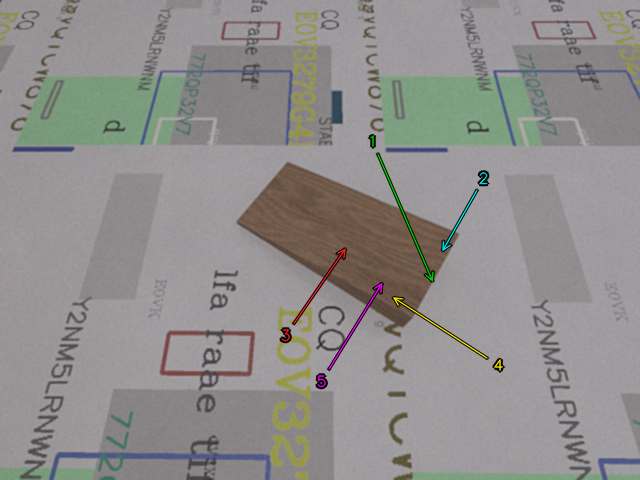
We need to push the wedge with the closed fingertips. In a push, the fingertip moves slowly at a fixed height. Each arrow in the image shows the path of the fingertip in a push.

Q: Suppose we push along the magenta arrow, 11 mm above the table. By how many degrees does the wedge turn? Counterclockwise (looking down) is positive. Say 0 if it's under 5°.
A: 13

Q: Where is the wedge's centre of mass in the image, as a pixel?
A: [361, 244]
